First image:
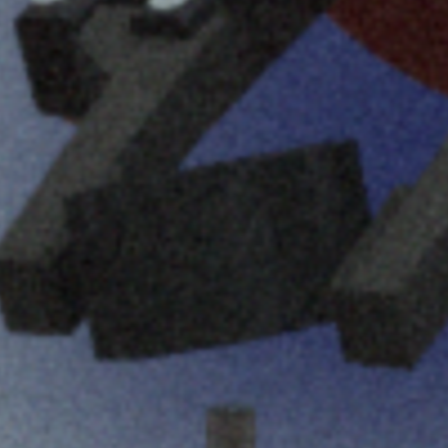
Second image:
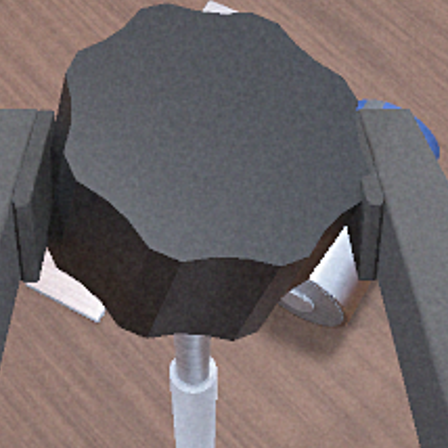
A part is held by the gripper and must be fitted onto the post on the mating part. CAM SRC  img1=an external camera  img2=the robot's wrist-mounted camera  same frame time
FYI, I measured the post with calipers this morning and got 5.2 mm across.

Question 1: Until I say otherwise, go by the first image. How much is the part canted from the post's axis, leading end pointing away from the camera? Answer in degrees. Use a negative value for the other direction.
-6
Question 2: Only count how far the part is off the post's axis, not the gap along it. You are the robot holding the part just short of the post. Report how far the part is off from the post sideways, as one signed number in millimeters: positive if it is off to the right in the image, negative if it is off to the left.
+1.1 mm
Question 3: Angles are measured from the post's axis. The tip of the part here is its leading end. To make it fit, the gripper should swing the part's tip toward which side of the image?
Left
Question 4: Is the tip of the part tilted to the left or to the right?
The tip is tilted to the right.
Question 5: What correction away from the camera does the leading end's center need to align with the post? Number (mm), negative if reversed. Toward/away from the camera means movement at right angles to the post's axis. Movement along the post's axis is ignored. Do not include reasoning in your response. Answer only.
-0.2
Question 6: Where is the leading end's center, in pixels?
(242, 333)
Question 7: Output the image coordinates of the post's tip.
(231, 407)
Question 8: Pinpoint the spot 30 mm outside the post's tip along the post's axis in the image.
(232, 120)
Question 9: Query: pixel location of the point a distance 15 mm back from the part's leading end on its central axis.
(213, 191)
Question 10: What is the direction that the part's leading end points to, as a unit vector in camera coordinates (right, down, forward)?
[0.20, 0.98, 0.02]
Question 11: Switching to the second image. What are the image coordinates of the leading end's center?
(181, 215)
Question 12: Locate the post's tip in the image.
(190, 244)
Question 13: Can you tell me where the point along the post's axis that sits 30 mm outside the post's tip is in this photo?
(187, 85)
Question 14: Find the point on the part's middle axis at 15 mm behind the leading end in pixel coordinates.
(213, 139)
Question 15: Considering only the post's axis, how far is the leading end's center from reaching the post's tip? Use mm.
7.8 mm
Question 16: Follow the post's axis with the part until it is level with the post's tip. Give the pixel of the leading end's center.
(182, 249)
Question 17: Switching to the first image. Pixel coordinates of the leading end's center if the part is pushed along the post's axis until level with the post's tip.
(241, 406)
